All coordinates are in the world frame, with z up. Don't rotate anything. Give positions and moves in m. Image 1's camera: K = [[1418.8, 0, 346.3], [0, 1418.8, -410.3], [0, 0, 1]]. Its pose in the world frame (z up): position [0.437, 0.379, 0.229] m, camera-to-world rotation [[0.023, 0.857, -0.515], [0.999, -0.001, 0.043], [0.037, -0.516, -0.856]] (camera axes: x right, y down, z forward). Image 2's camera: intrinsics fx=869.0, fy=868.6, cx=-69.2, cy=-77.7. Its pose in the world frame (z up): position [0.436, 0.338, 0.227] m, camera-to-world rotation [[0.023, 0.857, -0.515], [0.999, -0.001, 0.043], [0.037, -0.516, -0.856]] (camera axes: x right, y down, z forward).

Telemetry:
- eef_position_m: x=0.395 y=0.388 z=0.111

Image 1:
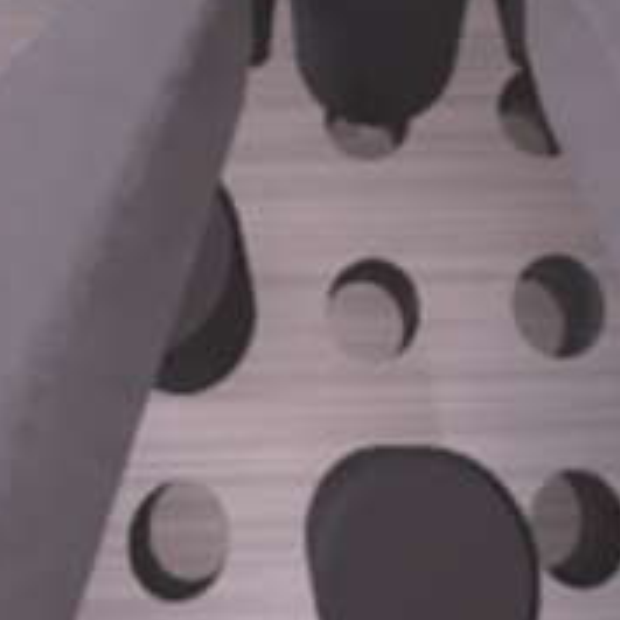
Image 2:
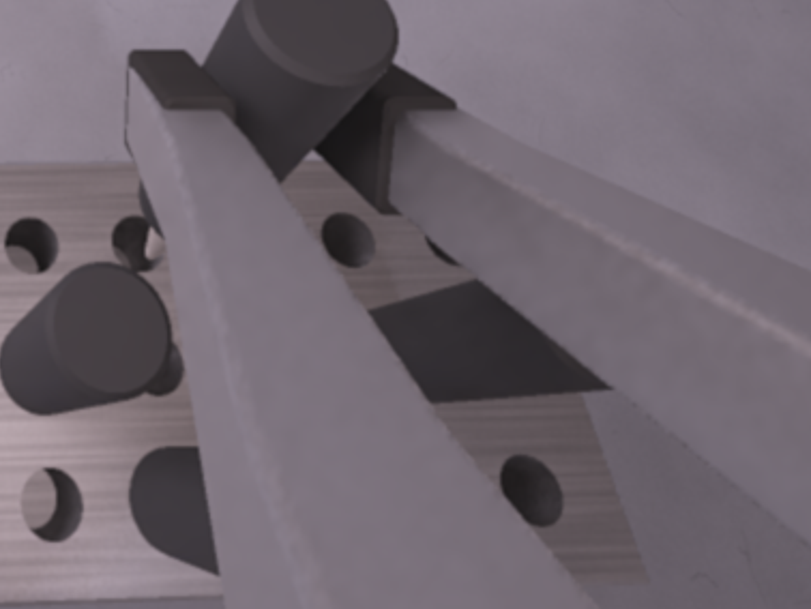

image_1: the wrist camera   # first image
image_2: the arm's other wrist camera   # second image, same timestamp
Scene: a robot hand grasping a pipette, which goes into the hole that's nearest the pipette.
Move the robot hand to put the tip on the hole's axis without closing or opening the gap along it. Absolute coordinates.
x=0.391 y=0.388 z=0.111
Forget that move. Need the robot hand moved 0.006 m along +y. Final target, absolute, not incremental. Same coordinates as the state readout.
x=0.395 y=0.394 z=0.111
